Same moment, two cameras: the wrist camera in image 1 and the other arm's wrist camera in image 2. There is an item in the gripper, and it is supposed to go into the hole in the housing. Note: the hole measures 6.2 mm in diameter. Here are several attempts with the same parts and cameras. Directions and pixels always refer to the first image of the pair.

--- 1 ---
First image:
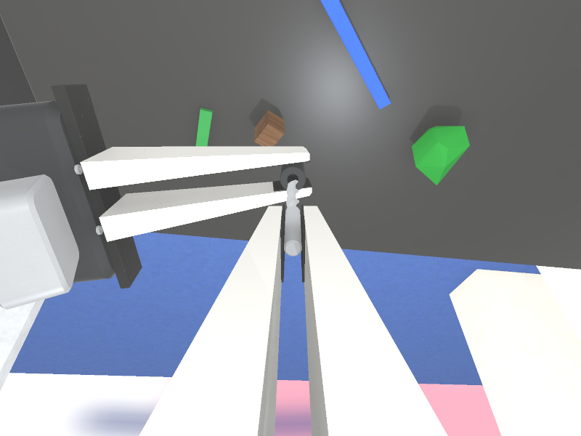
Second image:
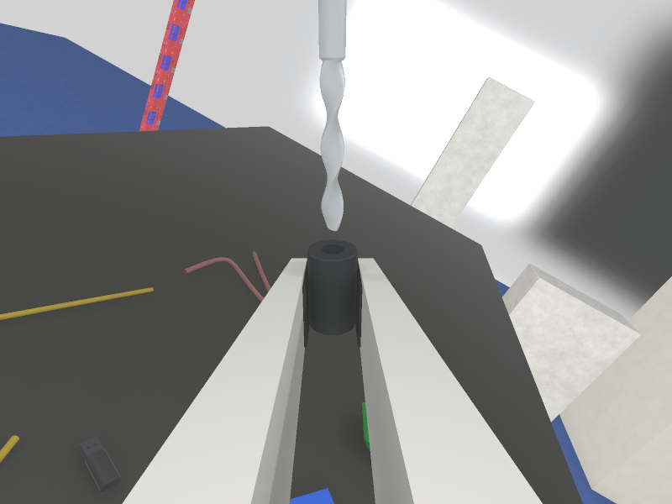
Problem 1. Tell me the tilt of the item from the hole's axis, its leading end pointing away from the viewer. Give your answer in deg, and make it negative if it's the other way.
0
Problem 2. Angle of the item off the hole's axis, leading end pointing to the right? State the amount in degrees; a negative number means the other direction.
0
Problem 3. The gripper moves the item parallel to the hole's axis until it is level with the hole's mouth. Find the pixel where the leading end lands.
(292, 179)

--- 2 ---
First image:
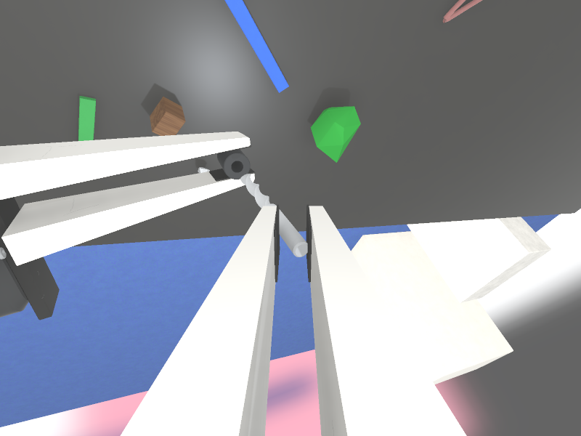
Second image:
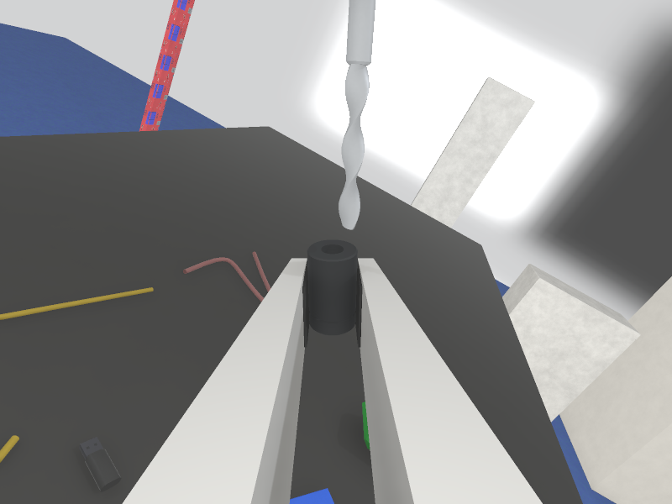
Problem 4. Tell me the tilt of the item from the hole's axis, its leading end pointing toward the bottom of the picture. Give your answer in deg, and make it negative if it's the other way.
-2
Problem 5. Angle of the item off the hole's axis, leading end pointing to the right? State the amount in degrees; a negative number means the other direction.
-3
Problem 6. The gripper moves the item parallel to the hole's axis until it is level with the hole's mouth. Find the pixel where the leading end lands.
(243, 173)

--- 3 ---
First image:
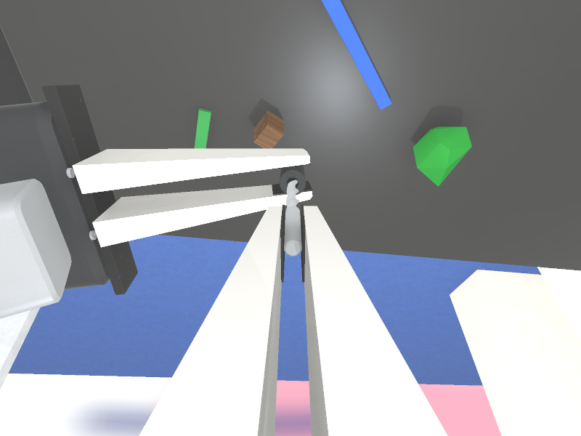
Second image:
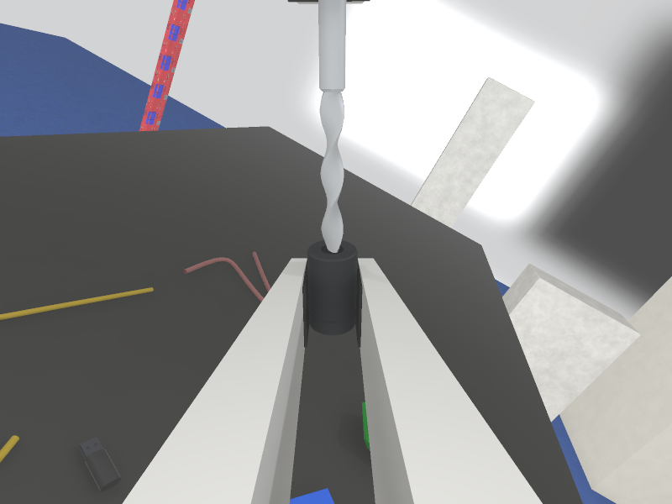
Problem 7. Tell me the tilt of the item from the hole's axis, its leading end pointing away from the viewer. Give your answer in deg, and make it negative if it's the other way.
0
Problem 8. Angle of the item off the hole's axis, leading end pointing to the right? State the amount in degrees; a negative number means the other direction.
0
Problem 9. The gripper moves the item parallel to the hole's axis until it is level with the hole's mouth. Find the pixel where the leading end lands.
(292, 183)

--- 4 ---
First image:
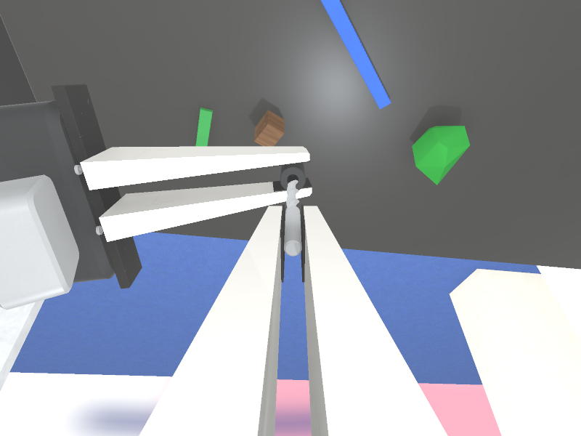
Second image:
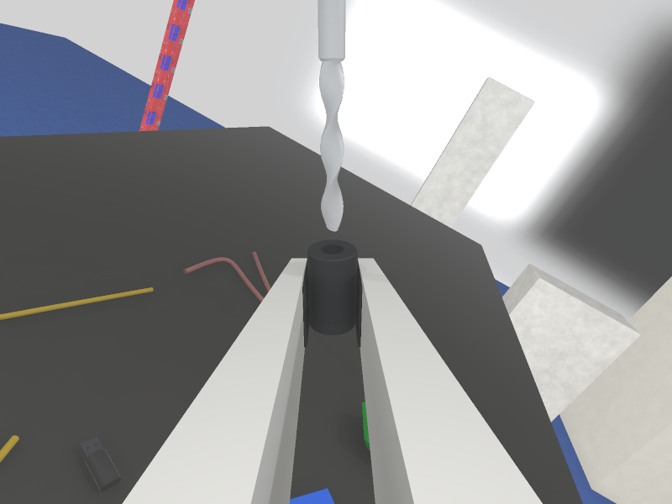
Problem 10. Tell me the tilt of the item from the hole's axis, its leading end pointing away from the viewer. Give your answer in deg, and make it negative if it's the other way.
0
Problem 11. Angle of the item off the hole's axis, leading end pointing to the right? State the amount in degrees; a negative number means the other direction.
0
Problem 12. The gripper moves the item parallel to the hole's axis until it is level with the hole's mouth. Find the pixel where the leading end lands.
(292, 179)

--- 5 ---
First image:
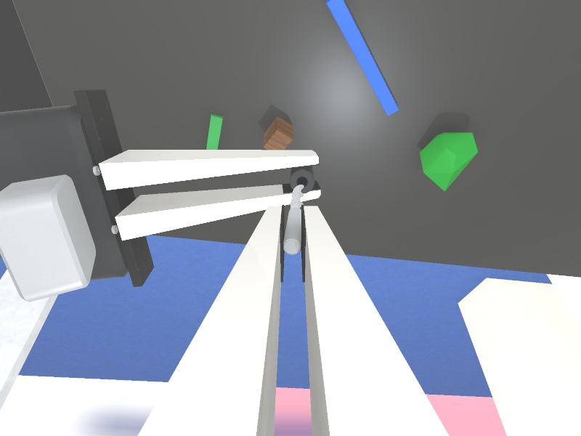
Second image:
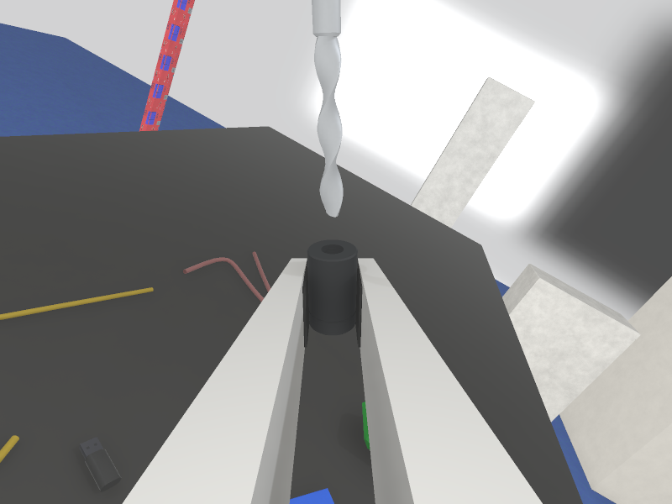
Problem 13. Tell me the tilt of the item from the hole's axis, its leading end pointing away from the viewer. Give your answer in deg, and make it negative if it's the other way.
1
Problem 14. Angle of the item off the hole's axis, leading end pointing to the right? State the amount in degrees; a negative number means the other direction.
2
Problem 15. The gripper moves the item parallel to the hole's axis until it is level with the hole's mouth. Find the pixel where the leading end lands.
(299, 182)

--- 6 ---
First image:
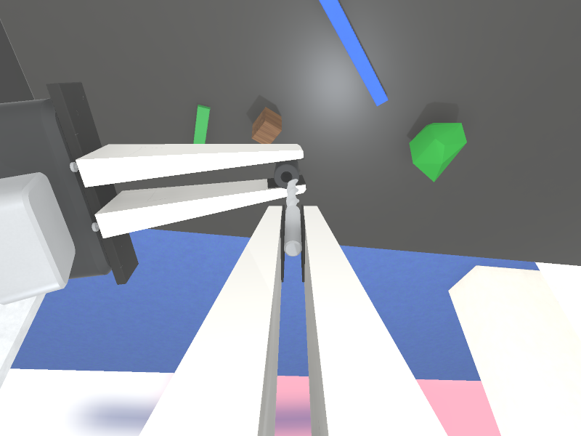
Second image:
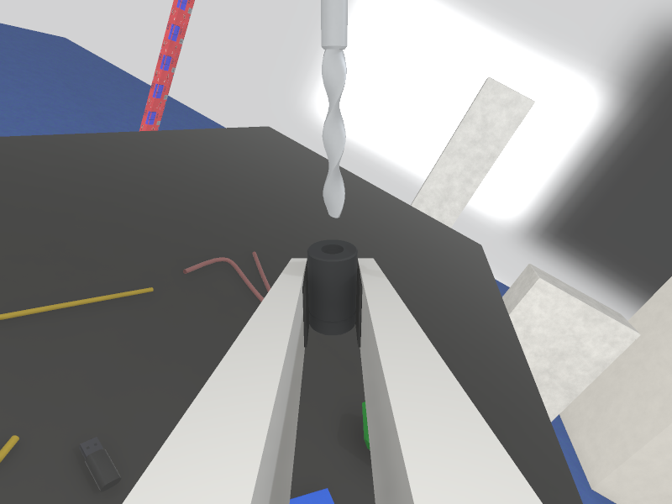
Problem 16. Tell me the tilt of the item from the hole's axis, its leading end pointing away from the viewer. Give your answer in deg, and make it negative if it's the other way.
0
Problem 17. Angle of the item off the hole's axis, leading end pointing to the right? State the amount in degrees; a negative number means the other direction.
0
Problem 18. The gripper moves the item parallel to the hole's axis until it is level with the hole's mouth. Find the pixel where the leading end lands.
(292, 177)
